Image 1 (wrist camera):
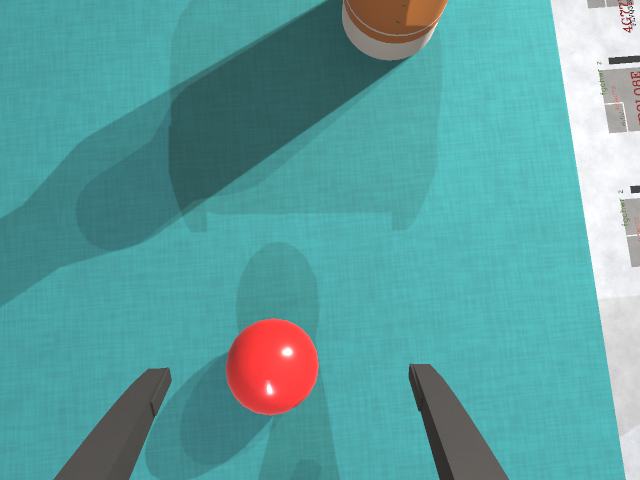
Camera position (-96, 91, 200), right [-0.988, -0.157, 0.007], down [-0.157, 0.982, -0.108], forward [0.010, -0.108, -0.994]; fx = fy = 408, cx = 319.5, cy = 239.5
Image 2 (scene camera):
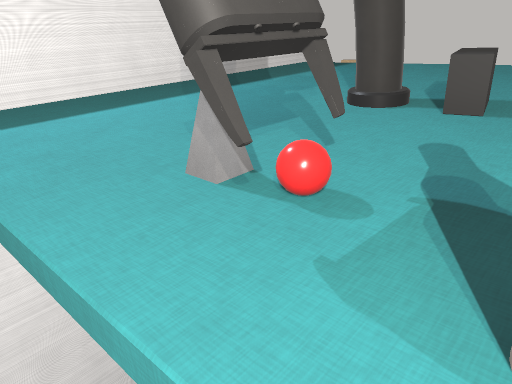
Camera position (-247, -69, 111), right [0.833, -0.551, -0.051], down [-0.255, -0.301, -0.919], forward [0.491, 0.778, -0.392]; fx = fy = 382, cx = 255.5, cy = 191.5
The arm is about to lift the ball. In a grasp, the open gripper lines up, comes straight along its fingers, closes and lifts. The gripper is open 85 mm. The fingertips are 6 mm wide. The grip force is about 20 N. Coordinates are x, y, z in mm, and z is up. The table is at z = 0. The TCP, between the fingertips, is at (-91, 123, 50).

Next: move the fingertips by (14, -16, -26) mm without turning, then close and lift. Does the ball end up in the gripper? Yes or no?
No

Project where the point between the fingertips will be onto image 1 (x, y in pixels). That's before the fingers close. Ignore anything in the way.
(266, 315)

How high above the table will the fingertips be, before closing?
24 mm

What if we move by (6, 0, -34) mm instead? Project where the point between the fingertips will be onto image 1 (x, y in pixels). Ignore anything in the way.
(282, 353)

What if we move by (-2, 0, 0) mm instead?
(295, 373)
